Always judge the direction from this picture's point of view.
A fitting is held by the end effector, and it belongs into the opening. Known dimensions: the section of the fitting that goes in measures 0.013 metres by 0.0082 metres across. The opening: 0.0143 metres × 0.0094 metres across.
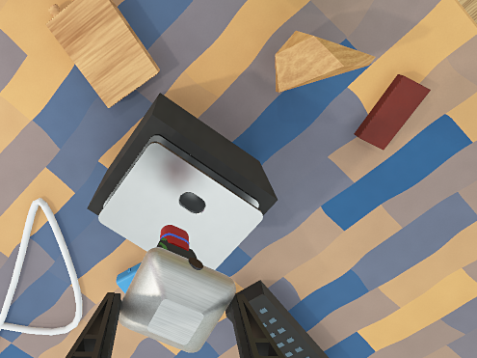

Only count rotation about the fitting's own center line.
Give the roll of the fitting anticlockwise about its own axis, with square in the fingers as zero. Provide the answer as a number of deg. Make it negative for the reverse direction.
-26
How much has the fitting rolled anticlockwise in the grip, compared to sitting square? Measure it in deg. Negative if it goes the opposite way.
-26
